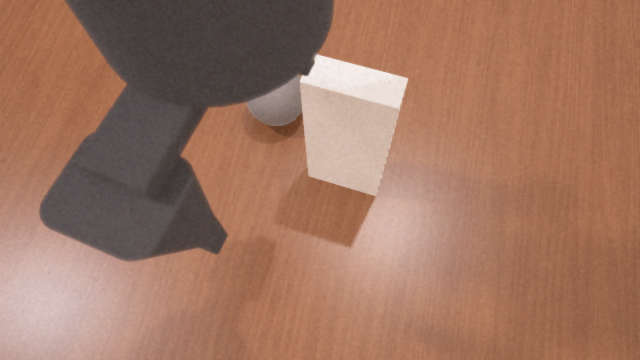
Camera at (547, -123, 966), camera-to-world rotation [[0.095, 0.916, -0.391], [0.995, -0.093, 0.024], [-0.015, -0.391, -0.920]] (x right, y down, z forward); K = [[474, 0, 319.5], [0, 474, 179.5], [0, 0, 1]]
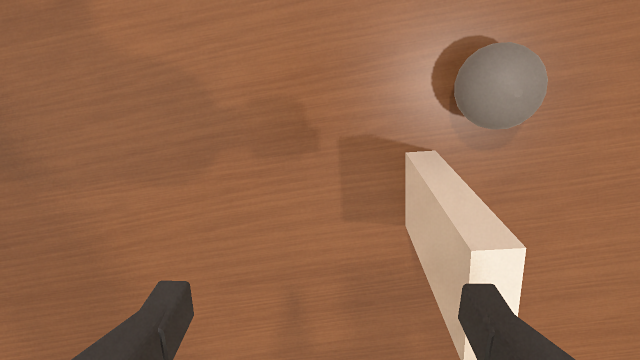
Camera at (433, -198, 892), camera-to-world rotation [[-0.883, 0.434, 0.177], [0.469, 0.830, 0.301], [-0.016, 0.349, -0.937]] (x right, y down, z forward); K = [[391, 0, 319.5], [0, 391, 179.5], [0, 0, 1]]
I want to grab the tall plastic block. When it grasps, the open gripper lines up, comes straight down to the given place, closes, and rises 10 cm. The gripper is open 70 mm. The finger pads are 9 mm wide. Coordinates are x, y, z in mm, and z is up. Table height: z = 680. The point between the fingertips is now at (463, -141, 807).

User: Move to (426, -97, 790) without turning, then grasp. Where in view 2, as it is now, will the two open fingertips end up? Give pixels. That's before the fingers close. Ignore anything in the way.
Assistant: (381, 320) and (600, 323)

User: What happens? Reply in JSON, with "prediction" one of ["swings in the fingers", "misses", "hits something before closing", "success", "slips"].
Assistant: {"prediction": "misses"}
